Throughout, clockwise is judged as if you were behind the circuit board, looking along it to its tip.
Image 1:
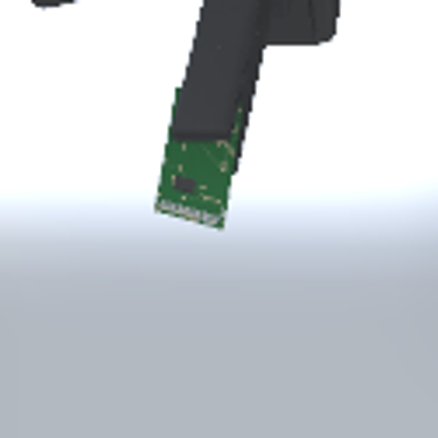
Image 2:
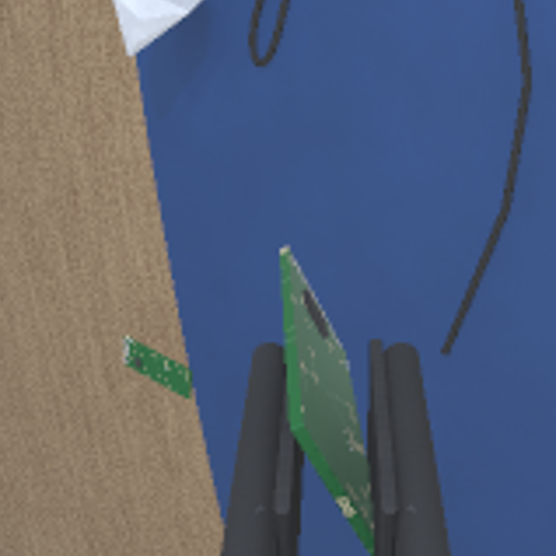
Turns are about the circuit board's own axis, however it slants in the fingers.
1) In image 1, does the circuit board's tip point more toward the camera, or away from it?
toward

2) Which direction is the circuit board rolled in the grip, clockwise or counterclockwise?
counterclockwise

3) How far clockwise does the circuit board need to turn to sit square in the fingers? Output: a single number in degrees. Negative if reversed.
25
